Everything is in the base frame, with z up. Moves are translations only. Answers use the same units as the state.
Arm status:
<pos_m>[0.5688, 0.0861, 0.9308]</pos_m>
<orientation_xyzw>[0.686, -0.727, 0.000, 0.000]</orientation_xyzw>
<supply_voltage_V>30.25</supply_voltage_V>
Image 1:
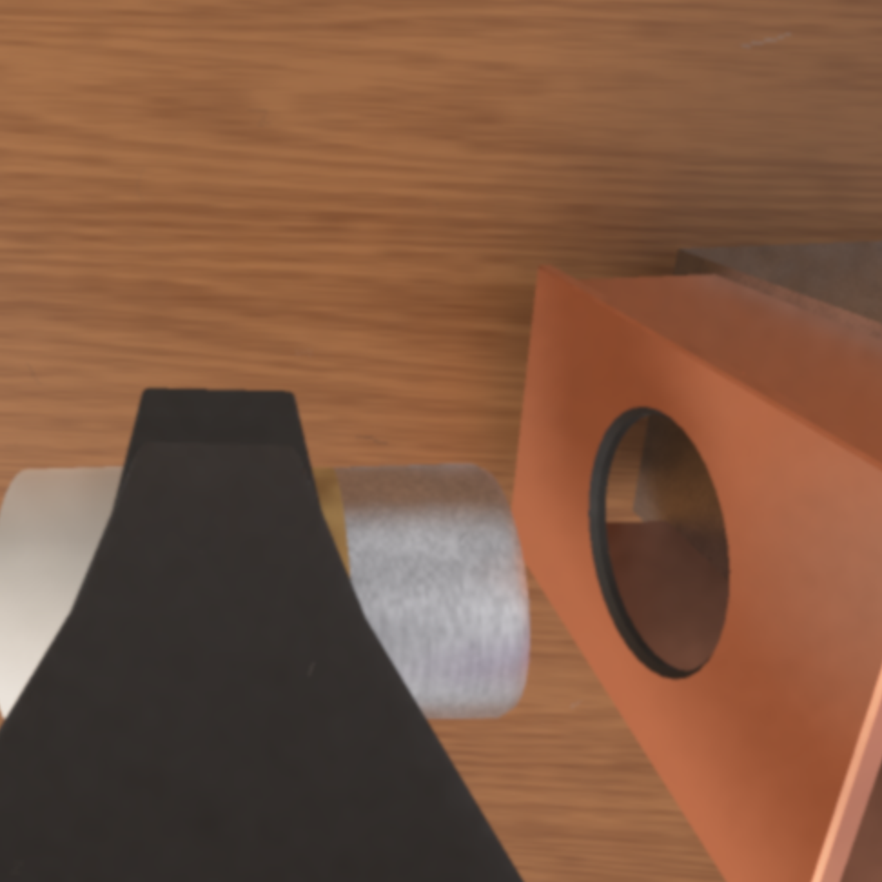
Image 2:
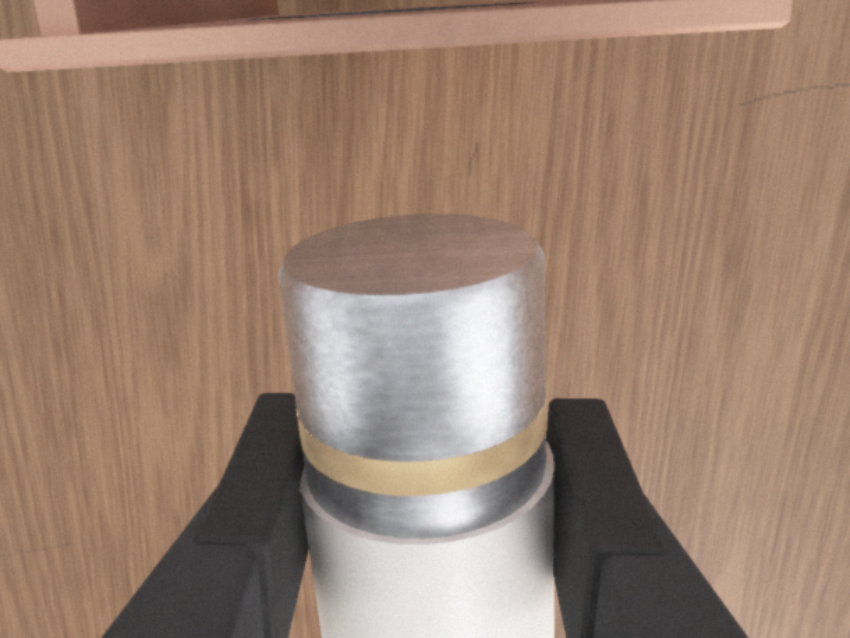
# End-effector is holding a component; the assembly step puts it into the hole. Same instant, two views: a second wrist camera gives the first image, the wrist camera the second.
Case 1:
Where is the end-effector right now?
[0.5688, 0.0861, 0.9308]
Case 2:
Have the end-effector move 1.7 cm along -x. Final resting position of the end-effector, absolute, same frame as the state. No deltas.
[0.5518, 0.0861, 0.9308]
